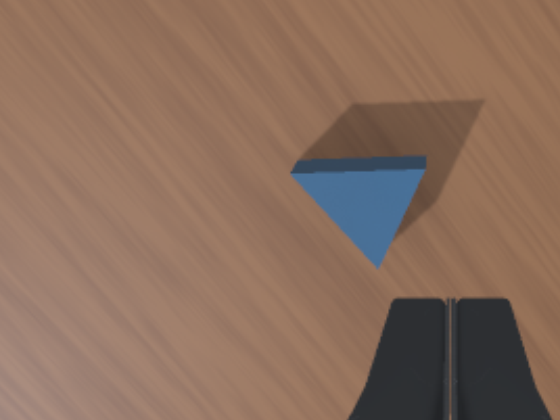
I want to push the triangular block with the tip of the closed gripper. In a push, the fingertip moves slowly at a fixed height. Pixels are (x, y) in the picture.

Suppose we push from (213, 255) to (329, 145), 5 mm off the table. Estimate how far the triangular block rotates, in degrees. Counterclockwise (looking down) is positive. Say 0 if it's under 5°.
-50
